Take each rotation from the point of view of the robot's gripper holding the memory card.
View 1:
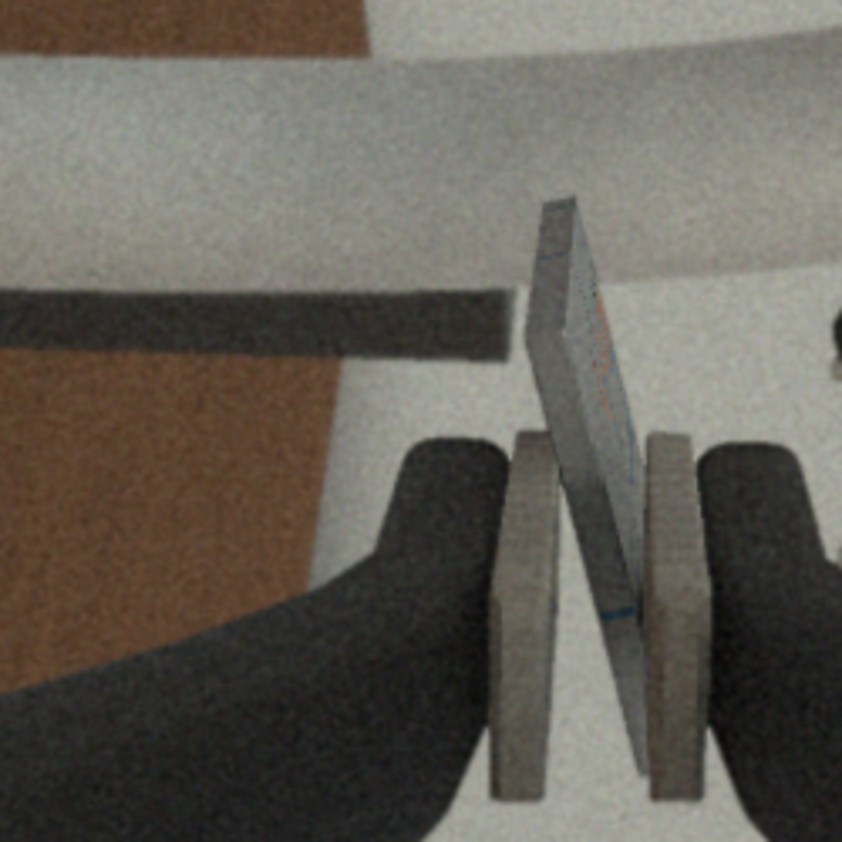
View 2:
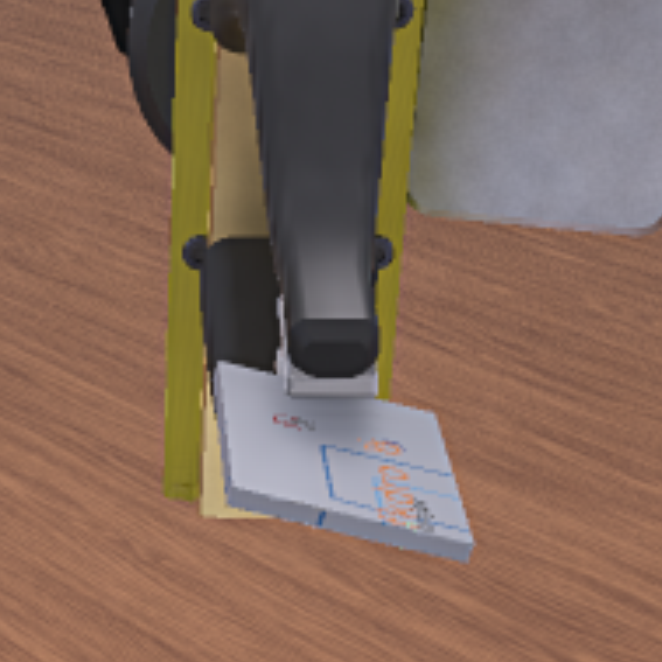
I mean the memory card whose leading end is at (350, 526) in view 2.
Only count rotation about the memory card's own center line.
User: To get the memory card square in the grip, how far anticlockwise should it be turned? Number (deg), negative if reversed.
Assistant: -14.7
